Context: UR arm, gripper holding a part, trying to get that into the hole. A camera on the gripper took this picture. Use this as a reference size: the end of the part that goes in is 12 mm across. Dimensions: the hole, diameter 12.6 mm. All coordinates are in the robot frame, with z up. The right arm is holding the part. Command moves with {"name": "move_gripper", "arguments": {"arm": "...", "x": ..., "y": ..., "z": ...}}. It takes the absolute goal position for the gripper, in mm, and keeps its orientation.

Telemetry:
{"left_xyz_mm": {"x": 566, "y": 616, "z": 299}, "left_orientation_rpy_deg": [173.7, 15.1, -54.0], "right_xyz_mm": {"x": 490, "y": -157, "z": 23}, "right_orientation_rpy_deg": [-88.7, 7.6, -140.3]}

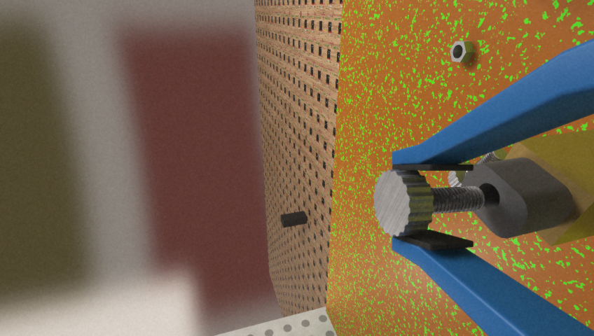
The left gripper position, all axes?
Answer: {"x": 566, "y": 616, "z": 299}
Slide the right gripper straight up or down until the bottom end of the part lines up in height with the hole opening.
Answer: {"name": "move_gripper", "arguments": {"arm": "right", "x": 490, "y": -157, "z": 16}}
